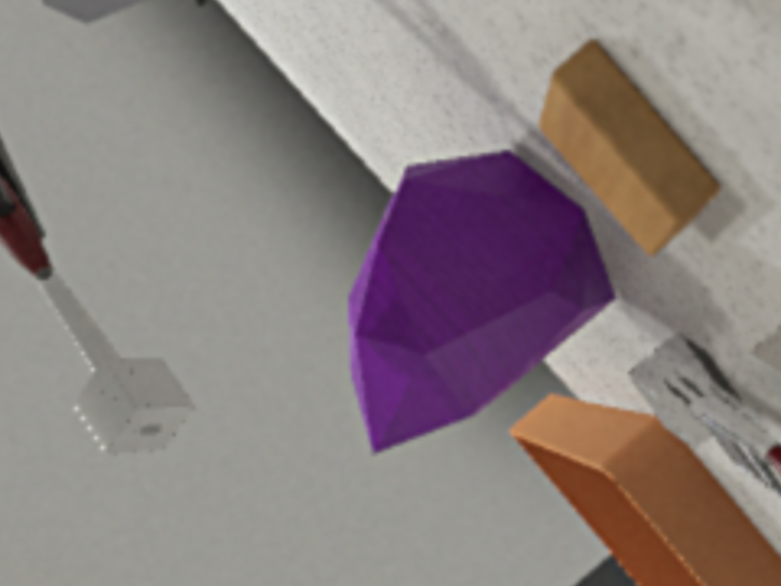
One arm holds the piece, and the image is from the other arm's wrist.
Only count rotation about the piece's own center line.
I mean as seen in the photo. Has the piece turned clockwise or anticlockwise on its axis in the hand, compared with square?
anticlockwise
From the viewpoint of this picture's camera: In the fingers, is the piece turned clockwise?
no
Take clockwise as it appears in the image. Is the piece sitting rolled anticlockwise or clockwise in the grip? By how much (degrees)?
anticlockwise, 31°
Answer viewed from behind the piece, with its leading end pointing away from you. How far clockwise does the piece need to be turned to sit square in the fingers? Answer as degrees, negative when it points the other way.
-31
